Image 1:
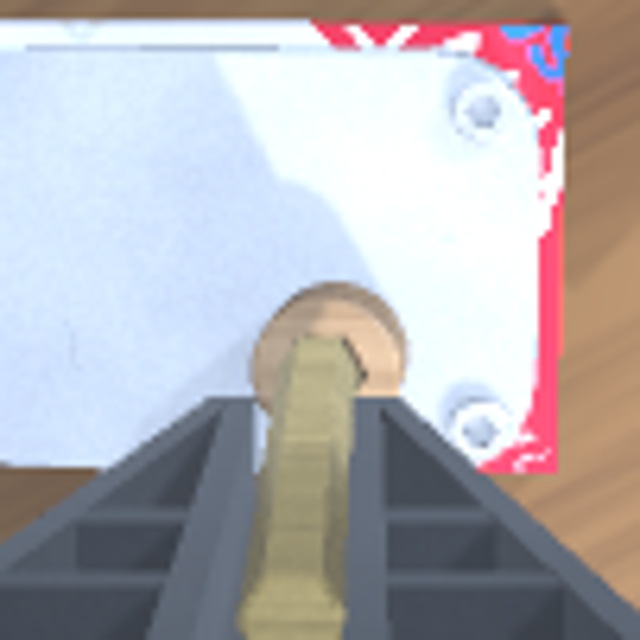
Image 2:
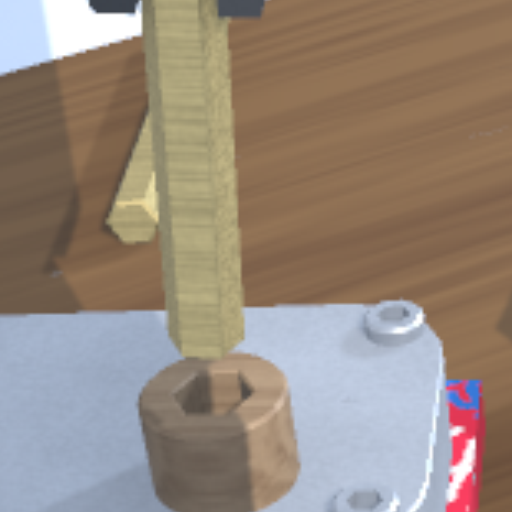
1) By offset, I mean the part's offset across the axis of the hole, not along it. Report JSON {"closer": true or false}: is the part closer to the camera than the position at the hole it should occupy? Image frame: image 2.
{"closer": false}
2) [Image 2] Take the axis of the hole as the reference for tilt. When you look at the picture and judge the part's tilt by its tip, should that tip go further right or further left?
The tip should go further right.
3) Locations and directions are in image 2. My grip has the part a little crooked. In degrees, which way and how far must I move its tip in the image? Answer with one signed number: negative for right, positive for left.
-5°
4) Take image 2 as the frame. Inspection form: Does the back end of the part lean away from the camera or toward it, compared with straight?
The back end leans 5° toward the camera.
